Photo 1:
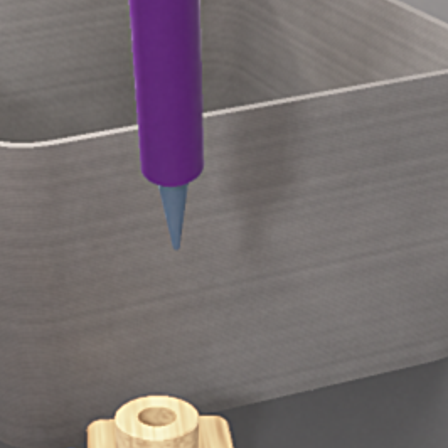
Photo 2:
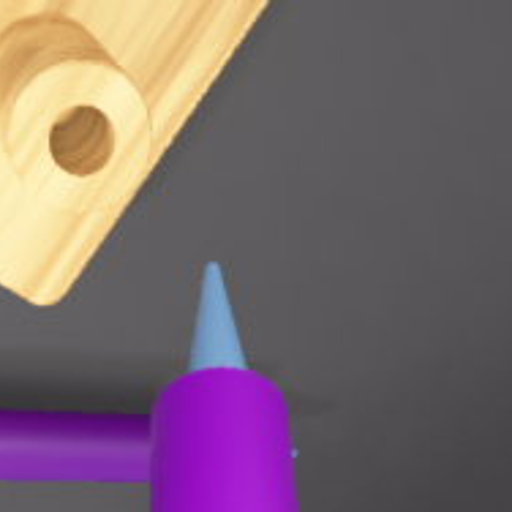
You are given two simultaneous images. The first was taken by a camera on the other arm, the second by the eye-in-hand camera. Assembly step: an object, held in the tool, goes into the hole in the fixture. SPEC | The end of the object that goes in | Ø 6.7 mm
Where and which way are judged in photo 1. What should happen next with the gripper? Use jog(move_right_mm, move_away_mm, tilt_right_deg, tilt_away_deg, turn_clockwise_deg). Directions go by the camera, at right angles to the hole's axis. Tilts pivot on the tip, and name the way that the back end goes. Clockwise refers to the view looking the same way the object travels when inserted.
jog(-3.8, -2.8, 2, 19, 0)
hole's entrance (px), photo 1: [157, 416]
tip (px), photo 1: [176, 247]
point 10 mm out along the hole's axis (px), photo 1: [157, 375]
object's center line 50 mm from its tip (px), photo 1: [166, 38]
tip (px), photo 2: [212, 268]
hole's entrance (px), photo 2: [82, 141]
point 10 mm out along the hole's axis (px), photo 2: [101, 169]
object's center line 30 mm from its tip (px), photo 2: [222, 492]
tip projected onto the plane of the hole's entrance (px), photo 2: [120, 142]
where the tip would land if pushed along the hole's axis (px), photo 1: [174, 409]
